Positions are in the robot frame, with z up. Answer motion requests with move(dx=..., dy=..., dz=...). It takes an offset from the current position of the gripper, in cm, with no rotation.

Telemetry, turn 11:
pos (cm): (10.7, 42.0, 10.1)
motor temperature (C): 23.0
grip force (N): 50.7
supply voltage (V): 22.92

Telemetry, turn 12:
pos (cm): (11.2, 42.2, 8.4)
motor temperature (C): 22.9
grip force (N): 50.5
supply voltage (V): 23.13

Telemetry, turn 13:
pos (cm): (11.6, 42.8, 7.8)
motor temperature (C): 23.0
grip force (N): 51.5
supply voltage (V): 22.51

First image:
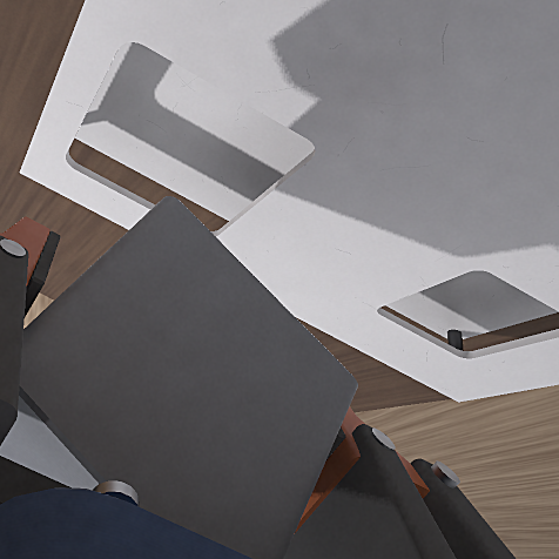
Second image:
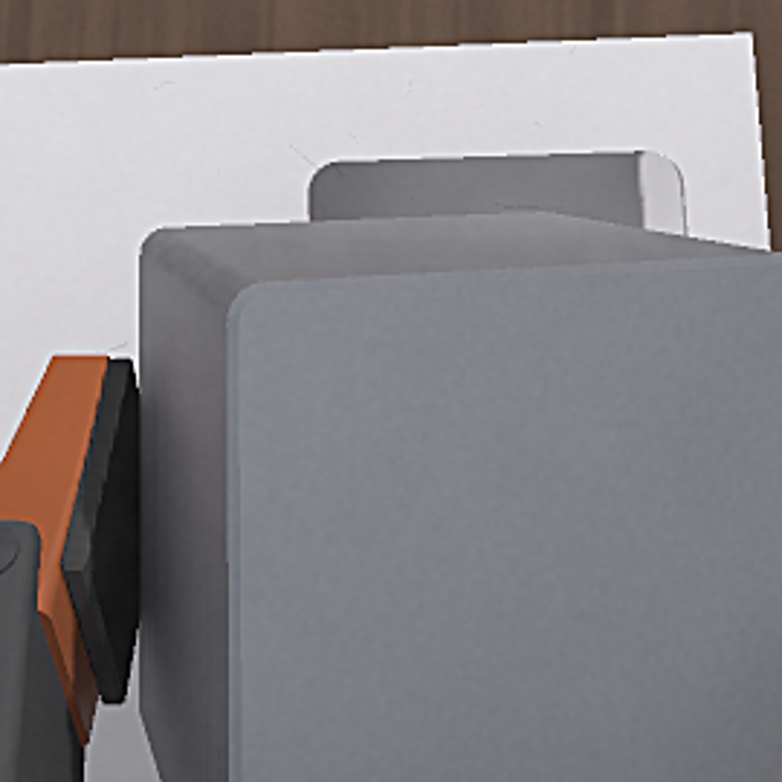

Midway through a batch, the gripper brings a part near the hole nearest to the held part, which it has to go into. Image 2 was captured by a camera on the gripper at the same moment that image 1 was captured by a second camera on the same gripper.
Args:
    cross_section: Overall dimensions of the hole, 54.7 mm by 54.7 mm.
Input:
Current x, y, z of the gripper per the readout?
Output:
(11.6, 42.8, 7.8)
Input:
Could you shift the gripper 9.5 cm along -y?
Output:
move(dx=0.0, dy=-9.5, dz=0.0)
